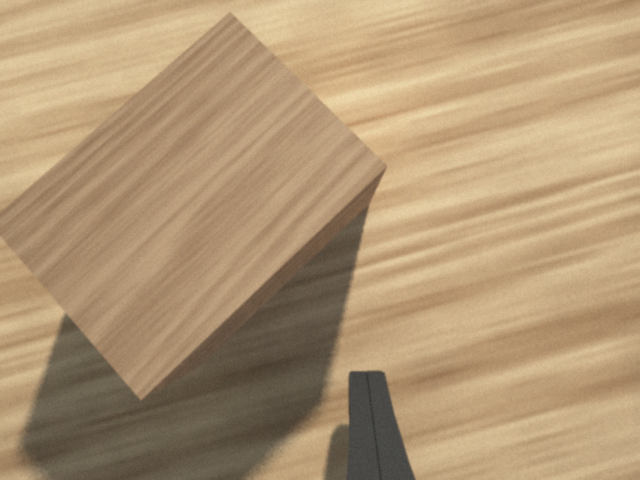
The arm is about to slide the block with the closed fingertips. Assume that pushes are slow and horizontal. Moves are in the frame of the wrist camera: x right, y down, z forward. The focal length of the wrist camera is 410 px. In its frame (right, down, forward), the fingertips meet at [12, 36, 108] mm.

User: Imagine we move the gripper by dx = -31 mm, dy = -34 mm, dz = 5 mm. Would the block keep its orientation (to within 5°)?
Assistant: Yes.

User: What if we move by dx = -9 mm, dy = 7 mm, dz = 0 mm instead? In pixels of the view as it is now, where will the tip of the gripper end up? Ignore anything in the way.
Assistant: [330, 406]
